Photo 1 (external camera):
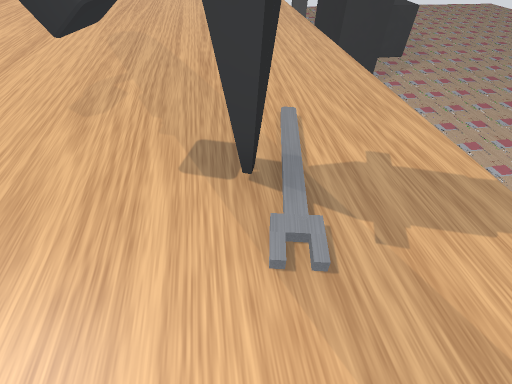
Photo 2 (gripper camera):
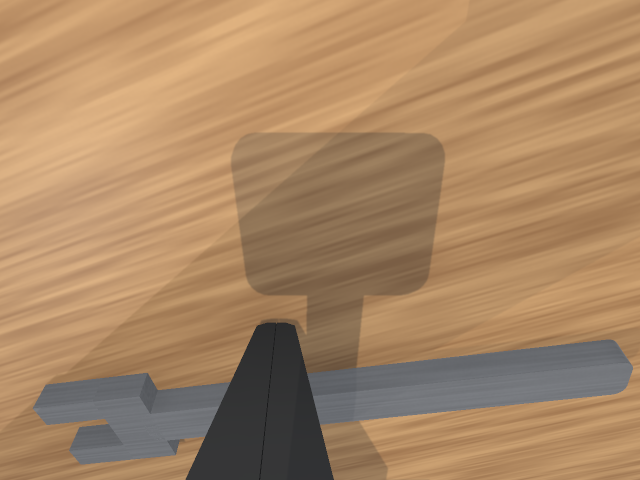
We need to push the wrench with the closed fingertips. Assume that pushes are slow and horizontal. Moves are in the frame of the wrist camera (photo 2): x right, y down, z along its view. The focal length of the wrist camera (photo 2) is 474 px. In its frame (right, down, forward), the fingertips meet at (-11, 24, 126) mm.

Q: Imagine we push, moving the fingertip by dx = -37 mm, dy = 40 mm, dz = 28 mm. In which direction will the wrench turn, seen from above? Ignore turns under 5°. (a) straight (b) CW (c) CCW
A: c

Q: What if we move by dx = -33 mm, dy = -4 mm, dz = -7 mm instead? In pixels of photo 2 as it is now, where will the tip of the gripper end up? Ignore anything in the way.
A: (144, 317)

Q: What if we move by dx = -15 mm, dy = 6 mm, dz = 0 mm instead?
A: (219, 353)
